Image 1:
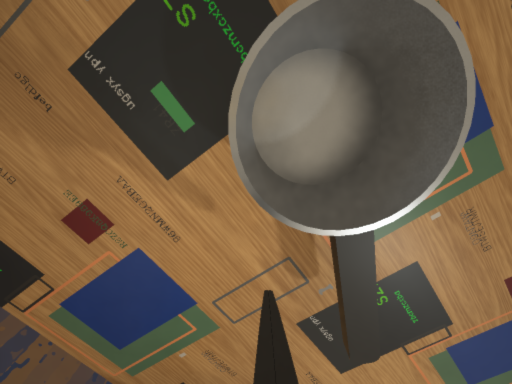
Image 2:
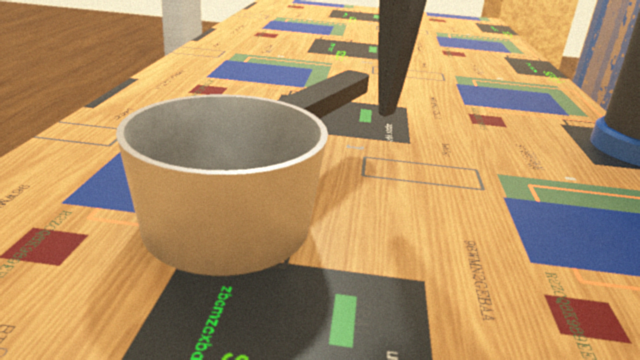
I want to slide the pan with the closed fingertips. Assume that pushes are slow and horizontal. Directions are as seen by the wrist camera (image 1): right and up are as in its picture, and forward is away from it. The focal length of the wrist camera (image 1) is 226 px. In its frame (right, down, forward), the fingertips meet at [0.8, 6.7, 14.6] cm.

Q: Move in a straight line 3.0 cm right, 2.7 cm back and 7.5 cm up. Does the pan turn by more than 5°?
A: No

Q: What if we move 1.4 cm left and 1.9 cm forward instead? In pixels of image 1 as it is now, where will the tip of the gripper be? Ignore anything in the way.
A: [246, 283]

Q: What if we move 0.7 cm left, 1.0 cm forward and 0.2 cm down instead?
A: [257, 291]
